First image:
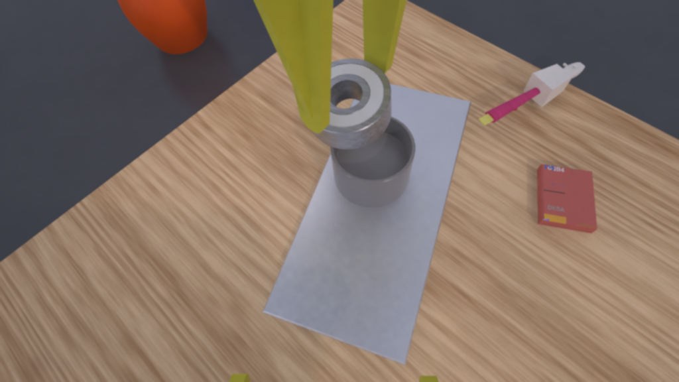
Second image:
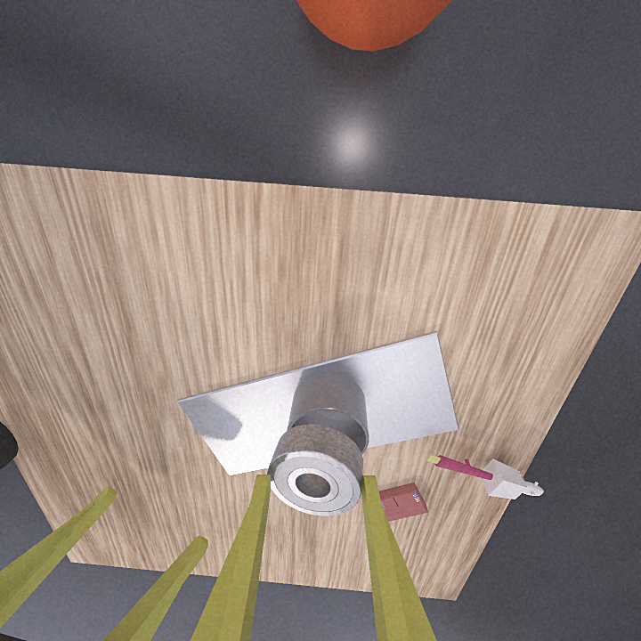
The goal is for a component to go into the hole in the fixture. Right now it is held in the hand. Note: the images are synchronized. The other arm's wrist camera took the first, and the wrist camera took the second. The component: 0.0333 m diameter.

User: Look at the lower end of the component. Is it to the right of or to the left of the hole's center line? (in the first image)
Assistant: left
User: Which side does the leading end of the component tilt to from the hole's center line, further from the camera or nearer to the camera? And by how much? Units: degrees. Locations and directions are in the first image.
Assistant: further, 6°
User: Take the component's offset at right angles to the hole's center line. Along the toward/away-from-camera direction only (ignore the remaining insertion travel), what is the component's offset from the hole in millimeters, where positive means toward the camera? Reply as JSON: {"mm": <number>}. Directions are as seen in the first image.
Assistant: {"mm": -4.2}
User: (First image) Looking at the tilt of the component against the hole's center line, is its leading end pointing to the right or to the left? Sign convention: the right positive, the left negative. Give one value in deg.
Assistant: 5
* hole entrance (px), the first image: (372, 145)
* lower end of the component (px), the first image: (349, 112)
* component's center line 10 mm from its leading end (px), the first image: (346, 97)
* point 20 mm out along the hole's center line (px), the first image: (373, 116)
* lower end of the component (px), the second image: (319, 457)
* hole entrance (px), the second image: (327, 439)
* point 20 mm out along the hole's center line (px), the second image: (325, 480)
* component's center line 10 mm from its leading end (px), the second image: (313, 480)
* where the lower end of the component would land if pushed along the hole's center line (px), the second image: (321, 422)
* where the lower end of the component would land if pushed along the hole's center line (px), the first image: (350, 138)
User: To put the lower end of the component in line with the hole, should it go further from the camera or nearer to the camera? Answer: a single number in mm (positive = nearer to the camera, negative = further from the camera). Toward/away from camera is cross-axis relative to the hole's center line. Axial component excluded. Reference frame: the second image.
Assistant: -9.9
